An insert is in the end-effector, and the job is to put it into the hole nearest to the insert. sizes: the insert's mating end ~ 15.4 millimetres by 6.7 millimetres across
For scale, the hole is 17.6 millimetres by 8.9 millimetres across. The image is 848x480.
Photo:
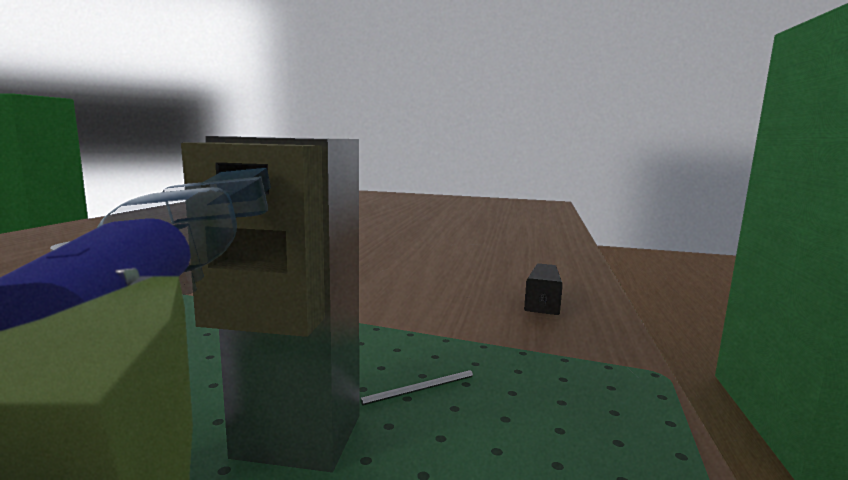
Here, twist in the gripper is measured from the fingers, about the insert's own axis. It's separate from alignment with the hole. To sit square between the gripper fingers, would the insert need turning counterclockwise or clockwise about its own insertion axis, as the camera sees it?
Clockwise
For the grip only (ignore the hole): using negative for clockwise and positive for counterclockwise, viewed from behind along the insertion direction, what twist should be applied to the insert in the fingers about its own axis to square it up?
-6°
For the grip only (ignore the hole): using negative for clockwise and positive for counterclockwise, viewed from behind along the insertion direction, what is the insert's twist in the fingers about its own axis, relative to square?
6°
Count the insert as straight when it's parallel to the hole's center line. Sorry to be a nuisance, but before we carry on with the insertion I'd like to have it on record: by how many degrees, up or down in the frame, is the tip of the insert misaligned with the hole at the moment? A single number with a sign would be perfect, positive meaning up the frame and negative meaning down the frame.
+10°
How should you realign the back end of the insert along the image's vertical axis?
Tilt it up
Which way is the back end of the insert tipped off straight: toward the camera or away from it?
The back end is tipped toward the camera.
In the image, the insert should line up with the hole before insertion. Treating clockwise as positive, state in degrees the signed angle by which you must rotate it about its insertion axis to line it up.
+6°
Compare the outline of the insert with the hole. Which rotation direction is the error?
Counterclockwise
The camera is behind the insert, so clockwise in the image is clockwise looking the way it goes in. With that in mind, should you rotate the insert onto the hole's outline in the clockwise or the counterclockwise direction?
Rotate it in the clockwise direction.
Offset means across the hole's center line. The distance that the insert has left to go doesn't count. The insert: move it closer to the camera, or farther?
Farther
